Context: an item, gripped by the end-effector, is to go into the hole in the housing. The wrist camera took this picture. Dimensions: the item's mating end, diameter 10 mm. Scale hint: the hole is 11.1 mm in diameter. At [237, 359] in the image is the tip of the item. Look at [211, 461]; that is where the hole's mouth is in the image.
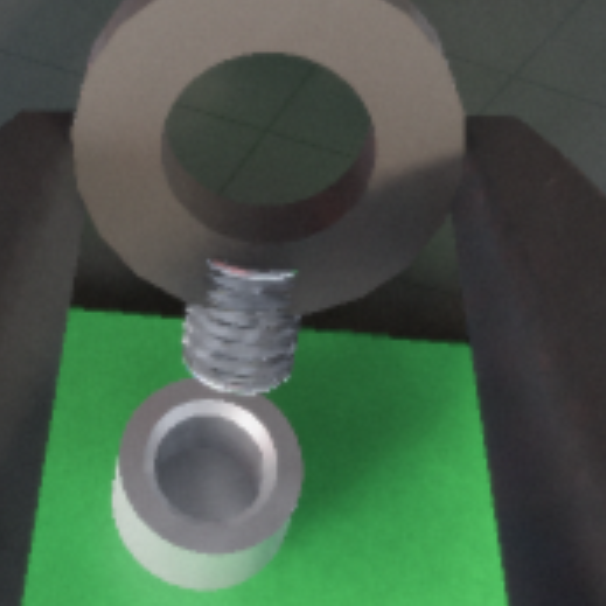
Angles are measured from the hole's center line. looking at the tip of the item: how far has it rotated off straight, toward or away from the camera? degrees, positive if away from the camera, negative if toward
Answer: -23.1°
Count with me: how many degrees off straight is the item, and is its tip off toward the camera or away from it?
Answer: 23.1 degrees, toward the camera.
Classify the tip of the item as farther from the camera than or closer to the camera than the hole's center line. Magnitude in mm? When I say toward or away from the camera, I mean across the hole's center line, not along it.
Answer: Closer, 1.7 mm
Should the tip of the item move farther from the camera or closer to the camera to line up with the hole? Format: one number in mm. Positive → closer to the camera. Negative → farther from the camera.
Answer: -1.7
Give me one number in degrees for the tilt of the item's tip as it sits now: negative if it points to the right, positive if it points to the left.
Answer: -5.7°
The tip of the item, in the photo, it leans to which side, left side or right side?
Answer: right
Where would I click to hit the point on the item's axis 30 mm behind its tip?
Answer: [279, 43]
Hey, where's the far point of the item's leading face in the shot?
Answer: [247, 328]
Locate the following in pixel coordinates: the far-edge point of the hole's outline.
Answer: [224, 411]
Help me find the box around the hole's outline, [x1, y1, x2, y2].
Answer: [155, 409, 266, 516]
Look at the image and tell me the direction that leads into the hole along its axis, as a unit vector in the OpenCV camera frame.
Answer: [-0.12, 0.71, 0.70]
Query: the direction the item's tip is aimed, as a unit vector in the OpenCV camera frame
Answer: [-0.10, 0.93, 0.35]
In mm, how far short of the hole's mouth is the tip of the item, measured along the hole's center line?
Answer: 22.7 mm
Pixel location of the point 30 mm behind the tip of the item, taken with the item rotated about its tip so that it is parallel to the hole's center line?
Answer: [292, 145]
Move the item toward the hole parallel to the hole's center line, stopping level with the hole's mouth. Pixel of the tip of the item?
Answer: [207, 477]
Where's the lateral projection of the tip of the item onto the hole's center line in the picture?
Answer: [241, 342]
